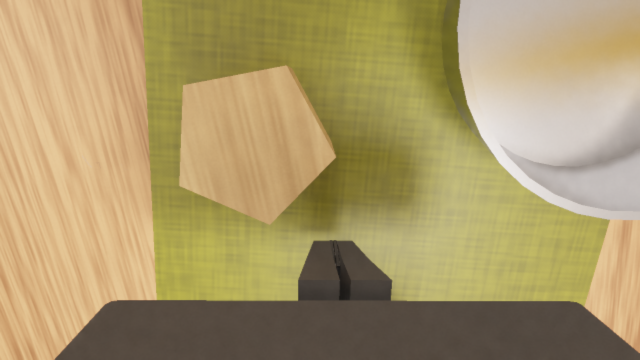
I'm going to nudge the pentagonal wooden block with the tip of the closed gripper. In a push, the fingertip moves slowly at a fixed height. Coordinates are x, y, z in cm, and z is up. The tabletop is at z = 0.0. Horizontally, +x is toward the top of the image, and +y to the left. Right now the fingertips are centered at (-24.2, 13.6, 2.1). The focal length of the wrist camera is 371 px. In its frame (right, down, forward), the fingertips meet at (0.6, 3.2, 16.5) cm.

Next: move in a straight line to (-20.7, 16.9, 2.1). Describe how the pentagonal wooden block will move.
It slides, and turns clockwise by about 30° (seen from above).
